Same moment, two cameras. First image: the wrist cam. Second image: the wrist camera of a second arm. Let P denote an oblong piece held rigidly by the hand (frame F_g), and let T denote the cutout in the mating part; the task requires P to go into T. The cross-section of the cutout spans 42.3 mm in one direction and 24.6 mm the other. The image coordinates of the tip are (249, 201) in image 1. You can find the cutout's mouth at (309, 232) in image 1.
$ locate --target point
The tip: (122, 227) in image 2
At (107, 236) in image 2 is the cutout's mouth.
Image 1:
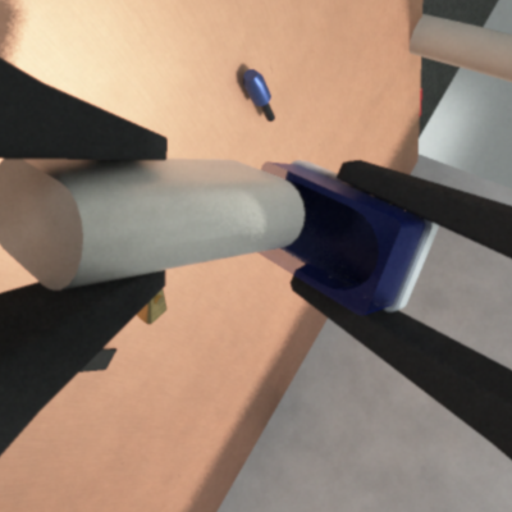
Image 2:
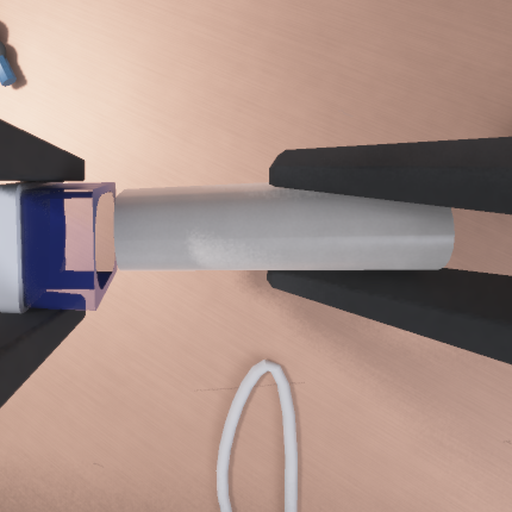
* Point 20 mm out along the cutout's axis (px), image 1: (271, 235)
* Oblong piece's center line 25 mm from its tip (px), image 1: (199, 205)
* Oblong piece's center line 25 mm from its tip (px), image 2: (203, 225)
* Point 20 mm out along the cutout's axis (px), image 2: (180, 237)
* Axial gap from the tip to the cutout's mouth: 2 mm
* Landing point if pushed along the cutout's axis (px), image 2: (116, 227)
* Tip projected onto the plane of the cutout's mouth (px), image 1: (253, 201)

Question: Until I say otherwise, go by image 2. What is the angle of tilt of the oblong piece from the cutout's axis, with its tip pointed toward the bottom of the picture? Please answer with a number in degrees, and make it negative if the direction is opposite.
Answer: +2

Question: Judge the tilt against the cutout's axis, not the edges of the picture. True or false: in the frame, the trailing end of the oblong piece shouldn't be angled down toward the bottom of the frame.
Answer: False

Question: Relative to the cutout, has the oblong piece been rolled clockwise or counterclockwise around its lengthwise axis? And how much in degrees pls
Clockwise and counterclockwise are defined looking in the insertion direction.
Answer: Counterclockwise, 4 degrees

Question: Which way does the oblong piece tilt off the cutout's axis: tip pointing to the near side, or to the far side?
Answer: Far side

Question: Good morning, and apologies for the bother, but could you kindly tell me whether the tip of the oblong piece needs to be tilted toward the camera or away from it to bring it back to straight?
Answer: Toward

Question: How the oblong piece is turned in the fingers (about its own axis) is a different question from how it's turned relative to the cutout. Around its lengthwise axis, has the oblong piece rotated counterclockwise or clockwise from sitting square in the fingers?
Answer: Clockwise

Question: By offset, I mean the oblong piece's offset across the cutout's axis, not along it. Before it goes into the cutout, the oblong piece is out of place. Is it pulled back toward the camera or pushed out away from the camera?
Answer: Pushed out

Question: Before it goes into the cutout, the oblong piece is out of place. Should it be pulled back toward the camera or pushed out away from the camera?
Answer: Pulled back

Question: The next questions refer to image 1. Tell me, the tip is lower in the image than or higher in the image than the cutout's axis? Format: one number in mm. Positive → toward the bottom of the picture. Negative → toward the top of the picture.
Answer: -10

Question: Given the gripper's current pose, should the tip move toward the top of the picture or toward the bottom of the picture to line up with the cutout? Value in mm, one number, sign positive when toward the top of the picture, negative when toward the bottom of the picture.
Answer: -10
